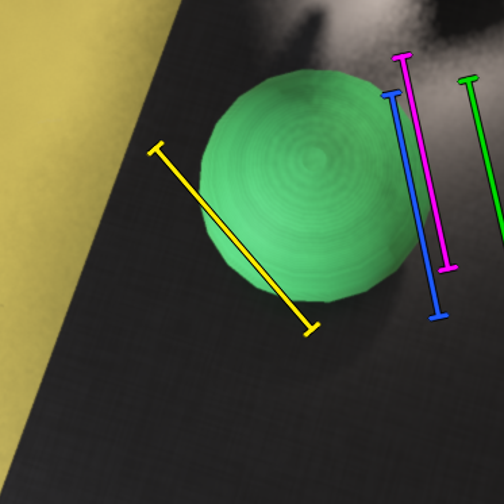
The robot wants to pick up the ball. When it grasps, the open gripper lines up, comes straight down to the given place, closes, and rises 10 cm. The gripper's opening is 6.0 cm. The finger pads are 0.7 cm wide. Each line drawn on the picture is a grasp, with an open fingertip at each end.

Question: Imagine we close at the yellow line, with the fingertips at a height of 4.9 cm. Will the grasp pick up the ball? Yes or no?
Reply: No
